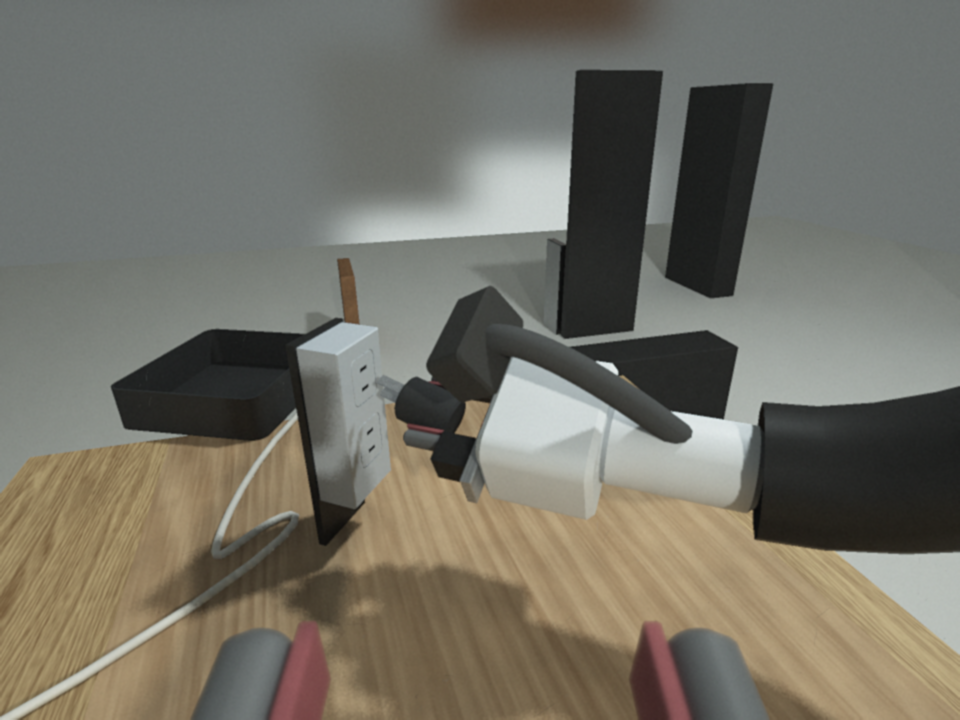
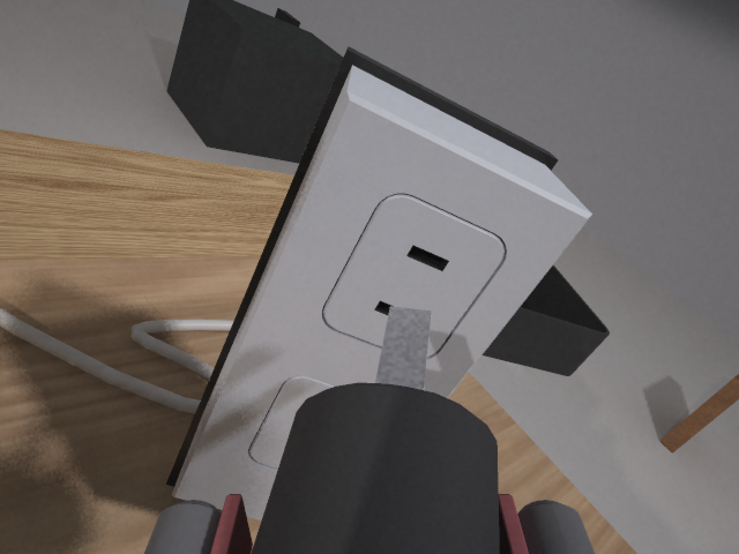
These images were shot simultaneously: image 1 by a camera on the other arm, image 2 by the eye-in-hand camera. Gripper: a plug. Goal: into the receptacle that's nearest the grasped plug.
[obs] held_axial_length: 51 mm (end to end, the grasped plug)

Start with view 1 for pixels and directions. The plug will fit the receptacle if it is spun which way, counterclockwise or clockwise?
clockwise
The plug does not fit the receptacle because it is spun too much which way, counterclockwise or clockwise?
counterclockwise
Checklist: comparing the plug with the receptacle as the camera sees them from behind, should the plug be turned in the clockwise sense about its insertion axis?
Yes
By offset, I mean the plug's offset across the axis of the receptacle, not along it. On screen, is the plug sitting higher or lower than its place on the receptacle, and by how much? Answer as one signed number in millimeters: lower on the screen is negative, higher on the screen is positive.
-2.3 mm
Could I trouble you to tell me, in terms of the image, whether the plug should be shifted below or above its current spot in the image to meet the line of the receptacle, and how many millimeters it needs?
Above, 2.3 mm
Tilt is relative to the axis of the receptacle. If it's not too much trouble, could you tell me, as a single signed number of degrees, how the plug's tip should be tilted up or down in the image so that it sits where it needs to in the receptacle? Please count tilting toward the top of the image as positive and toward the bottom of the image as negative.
-15°
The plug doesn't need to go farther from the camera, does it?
No, it doesn't.
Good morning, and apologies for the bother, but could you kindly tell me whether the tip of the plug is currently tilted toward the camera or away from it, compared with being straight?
Toward
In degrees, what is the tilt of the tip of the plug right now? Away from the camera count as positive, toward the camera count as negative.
-4°
